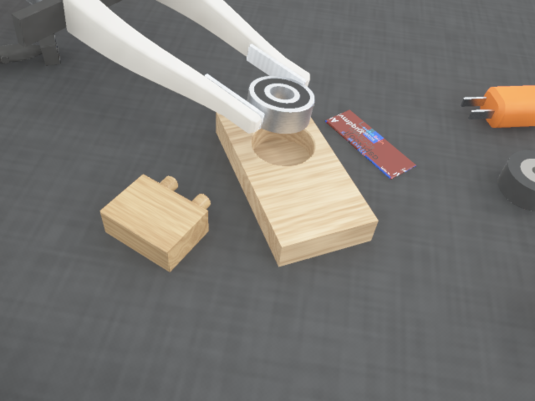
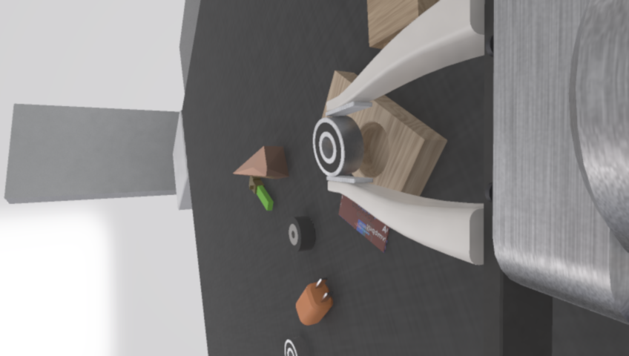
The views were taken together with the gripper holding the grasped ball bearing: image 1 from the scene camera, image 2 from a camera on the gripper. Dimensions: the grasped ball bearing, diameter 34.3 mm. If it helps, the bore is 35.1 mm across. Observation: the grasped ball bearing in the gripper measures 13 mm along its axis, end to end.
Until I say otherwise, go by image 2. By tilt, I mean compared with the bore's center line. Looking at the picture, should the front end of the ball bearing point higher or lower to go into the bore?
lower
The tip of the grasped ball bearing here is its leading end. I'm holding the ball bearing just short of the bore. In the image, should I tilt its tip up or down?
Down
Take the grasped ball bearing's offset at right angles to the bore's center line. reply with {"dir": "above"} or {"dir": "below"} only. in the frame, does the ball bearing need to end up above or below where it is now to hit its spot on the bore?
{"dir": "below"}
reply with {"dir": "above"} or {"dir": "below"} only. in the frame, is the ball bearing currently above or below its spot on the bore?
{"dir": "above"}
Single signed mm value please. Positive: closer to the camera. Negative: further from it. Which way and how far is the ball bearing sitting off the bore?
3.6
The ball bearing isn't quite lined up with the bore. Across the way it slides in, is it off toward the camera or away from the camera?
toward
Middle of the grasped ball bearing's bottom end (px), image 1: (277, 114)
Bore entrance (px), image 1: (283, 143)
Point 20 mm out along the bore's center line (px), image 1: (286, 114)
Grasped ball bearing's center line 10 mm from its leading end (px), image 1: (281, 98)
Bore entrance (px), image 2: (370, 149)
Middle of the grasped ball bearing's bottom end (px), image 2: (346, 144)
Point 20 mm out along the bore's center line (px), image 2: (343, 149)
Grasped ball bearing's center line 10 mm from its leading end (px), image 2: (332, 147)
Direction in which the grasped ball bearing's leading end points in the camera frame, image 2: [0.87, -0.18, 0.45]
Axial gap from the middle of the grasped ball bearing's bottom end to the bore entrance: 20.0 mm
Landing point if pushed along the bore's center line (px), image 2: (373, 144)
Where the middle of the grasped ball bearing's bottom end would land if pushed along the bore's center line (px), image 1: (274, 142)
